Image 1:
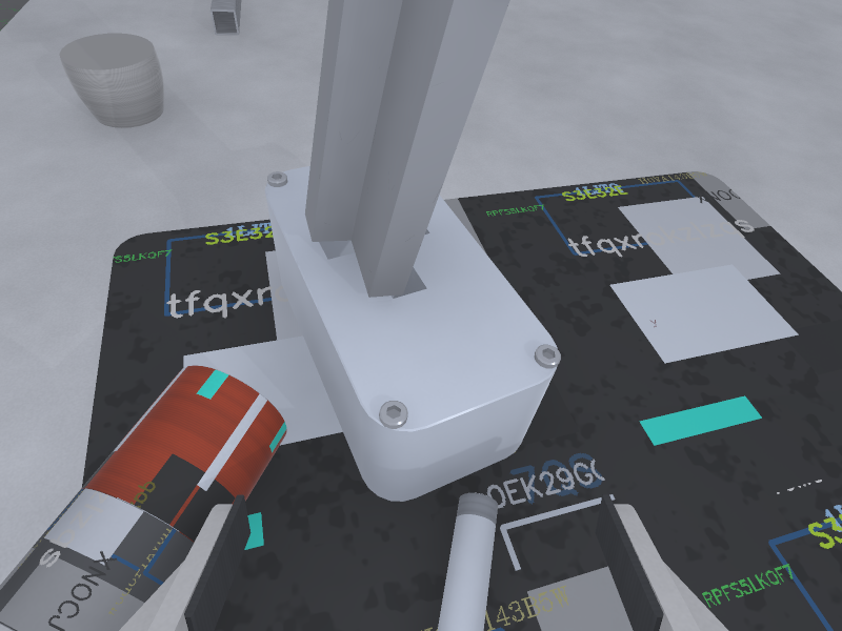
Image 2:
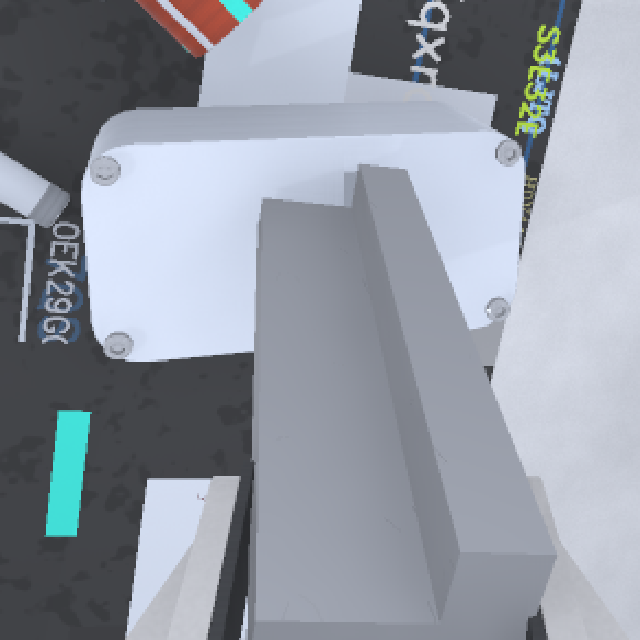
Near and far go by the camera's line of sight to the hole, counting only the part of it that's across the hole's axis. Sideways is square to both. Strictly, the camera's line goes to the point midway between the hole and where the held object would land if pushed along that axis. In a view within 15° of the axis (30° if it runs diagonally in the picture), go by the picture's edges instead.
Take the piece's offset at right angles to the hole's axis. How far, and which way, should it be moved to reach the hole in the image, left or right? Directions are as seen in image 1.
4.4 mm right

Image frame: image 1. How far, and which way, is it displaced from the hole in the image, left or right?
4.4 mm left

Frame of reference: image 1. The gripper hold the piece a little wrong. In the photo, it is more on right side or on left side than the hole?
Left side

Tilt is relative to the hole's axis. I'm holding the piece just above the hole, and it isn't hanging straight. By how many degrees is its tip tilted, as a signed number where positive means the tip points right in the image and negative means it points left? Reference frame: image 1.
-10°

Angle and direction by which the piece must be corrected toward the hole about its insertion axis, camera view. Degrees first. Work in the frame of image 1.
7° counterclockwise

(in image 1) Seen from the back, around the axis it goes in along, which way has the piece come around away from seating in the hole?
Clockwise

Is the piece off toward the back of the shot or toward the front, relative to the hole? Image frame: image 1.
Toward the front

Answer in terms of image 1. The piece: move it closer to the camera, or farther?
Farther

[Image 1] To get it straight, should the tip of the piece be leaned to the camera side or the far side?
Lean it 4° to the camera side.

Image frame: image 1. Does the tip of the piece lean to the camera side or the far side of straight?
It leans to the far side, by 4°.

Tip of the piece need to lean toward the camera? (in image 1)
Yes
